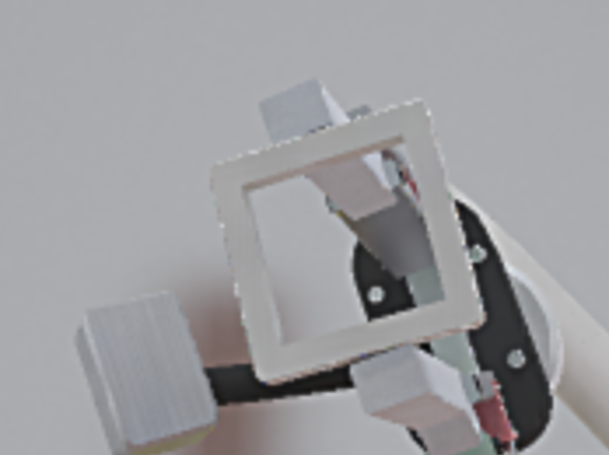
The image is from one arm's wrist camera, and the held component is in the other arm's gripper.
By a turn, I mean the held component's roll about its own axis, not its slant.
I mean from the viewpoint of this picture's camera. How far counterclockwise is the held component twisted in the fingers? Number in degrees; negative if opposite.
-5
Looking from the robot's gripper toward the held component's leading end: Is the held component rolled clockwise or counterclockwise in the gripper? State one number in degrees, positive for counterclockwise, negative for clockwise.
5
